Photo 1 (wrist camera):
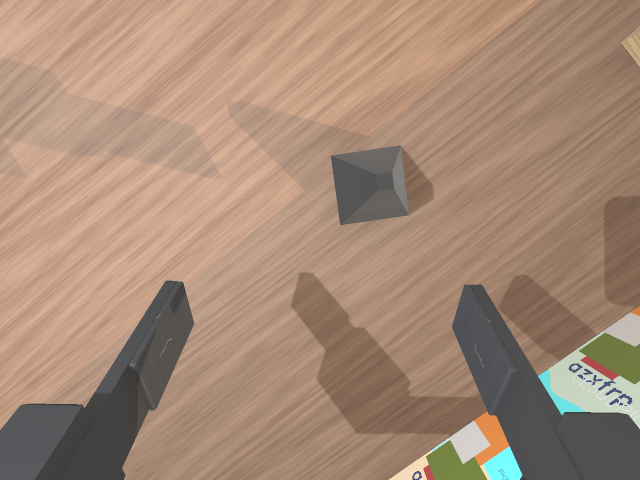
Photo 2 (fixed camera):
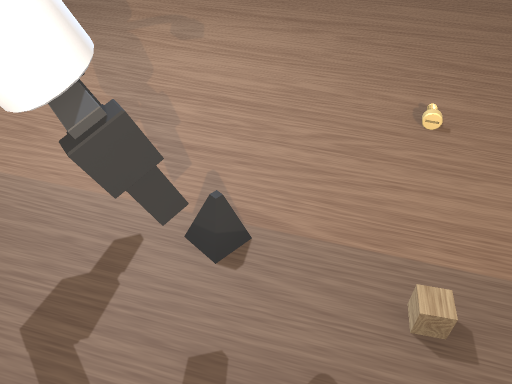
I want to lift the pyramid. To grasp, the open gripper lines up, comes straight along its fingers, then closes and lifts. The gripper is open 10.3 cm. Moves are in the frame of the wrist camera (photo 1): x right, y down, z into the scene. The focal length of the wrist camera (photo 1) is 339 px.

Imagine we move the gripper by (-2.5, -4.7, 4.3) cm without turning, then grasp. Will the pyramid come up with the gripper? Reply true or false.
false

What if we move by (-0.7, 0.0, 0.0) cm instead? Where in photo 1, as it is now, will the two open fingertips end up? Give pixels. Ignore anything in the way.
(170, 302) and (438, 306)
